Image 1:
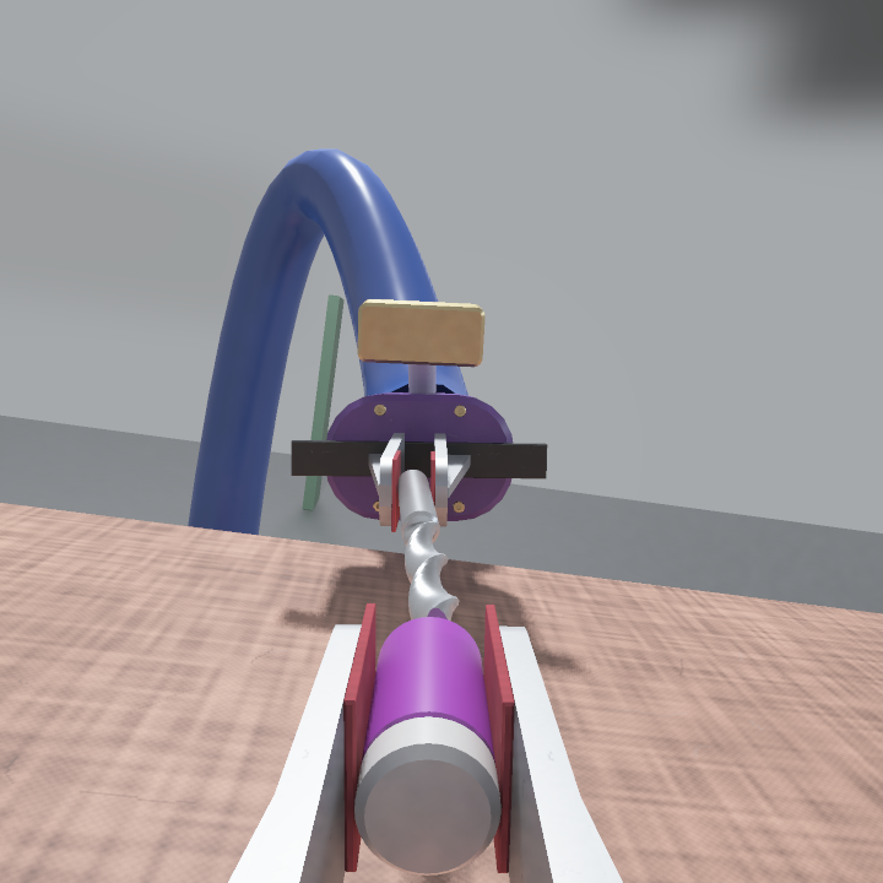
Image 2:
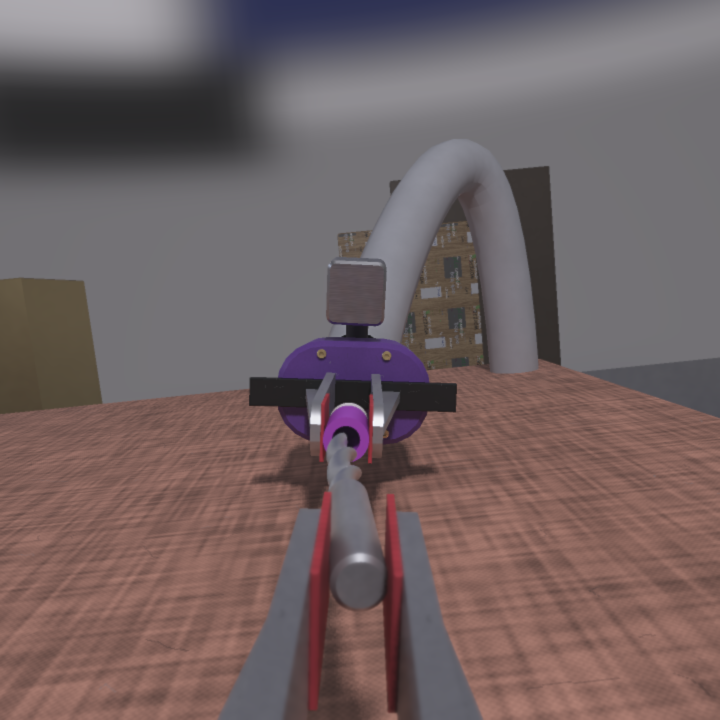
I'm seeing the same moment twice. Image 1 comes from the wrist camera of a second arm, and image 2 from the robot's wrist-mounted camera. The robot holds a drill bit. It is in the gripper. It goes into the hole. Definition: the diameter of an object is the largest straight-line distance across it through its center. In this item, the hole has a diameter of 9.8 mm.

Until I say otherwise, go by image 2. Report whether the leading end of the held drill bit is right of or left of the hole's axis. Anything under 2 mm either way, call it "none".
none
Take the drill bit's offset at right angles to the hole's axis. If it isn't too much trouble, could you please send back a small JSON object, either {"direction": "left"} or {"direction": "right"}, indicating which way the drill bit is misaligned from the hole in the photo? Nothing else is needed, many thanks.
{"direction": "left"}
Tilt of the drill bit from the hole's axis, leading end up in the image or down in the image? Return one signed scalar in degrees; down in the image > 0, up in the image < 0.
1
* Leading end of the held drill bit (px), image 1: [438, 633]
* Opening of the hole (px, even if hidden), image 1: [429, 666]
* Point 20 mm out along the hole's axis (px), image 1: [430, 614]
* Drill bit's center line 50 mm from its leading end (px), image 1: [422, 541]
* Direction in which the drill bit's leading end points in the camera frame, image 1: [0.08, 0.19, -0.98]
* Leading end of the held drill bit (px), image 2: [340, 446]
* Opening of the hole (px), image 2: [346, 439]
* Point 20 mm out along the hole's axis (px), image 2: [343, 452]
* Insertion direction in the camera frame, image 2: [0.01, -0.09, 1.00]
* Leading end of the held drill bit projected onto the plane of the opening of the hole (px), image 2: [341, 439]
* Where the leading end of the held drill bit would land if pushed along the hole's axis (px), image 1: [439, 665]
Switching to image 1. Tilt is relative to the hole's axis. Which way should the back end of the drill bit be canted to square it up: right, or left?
It should be canted right.
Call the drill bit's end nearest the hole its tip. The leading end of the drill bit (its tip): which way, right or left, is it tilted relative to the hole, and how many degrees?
Right, 4°
